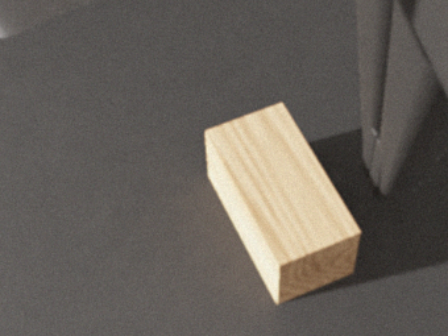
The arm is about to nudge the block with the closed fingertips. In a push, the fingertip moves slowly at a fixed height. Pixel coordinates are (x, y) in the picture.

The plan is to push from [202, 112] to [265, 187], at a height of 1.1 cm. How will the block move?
It slides along with almost no turn.
